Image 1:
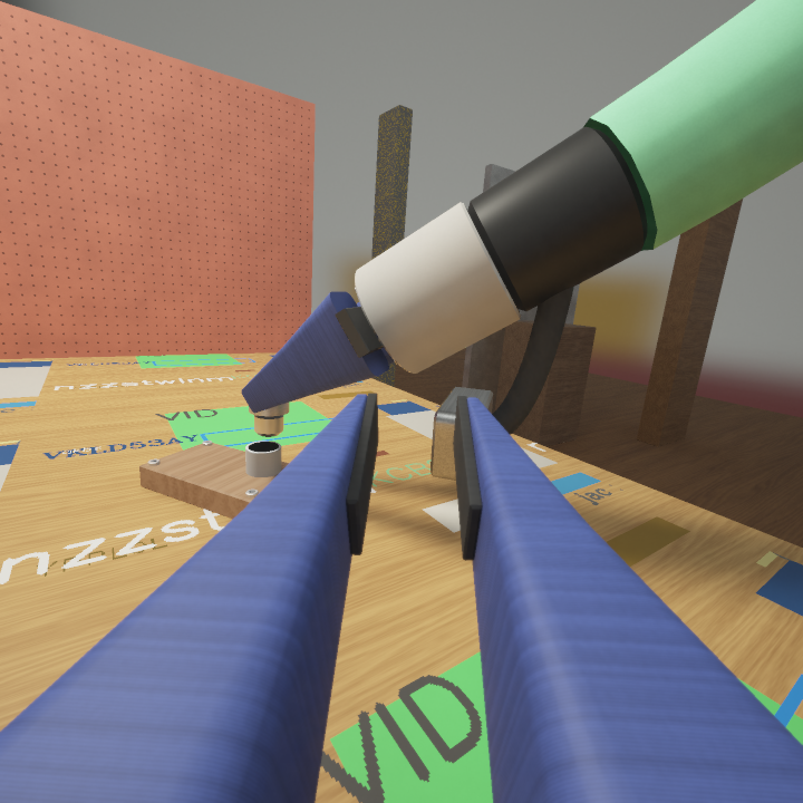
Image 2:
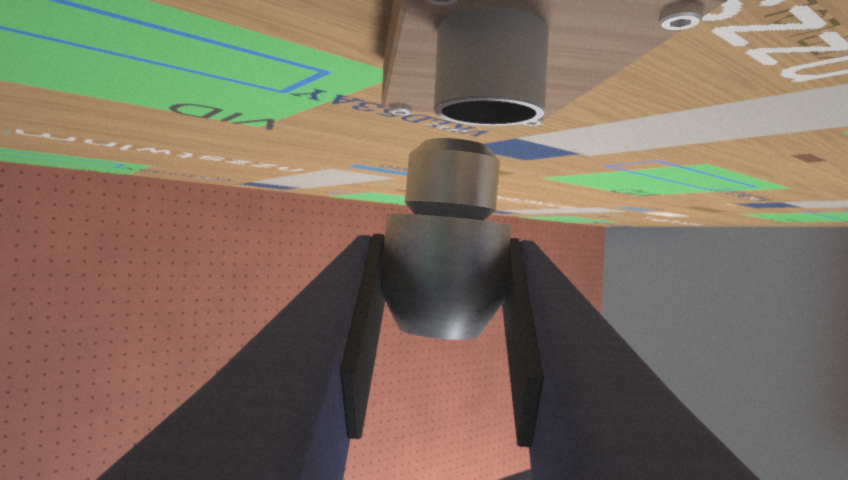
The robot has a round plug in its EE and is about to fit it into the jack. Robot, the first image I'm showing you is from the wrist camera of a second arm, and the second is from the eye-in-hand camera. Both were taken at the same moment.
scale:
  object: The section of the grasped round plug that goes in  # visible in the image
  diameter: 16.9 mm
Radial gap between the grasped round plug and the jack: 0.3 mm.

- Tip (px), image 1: (268, 434)
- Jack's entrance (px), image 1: (263, 446)
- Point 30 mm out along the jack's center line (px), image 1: (263, 397)
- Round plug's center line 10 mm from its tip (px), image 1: (269, 417)
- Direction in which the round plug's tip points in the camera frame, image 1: [-0.08, 0.98, 0.20]
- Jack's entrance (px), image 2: (488, 113)
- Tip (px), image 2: (455, 144)
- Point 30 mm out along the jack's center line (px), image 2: (480, 275)
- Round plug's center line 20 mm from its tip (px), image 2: (445, 252)
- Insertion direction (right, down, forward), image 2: [0.05, -1.00, 0.01]
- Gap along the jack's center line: 6.1 mm
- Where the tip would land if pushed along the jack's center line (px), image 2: (457, 111)
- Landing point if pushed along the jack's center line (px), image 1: (268, 443)
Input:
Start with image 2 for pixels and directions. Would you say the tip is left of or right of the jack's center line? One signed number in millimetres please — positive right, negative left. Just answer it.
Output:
-5.8
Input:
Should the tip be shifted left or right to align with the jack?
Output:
Right
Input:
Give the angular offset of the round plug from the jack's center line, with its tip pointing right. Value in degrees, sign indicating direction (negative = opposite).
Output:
2.4
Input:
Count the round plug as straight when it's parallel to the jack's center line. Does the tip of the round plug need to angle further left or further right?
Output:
Further left
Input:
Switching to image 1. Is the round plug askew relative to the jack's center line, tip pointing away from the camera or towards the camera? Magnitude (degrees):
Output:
2.1° towards
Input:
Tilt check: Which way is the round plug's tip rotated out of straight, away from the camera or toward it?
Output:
The tip is rotated 2.1° toward the camera.
